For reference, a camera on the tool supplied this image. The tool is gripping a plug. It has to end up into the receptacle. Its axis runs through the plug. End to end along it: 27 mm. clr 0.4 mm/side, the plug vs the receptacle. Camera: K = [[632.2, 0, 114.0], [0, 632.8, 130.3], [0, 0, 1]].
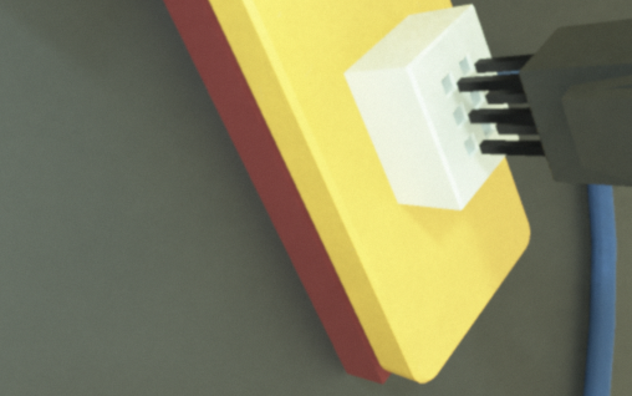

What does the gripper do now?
It's lined up and straight, so slide it straight in.

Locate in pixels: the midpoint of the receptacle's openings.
[469, 106]

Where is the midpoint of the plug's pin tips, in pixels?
[480, 106]

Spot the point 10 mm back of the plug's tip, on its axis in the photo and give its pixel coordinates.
[559, 104]

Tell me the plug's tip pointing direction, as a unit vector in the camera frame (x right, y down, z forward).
[-0.52, 0.00, 0.86]

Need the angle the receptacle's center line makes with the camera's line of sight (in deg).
60°

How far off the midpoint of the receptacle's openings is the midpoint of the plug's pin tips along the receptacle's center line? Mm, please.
2 mm

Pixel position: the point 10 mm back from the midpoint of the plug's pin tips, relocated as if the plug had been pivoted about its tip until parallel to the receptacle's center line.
[559, 104]

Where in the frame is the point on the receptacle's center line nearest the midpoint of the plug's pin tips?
[480, 106]

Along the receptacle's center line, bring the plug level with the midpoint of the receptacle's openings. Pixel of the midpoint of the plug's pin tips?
[468, 107]
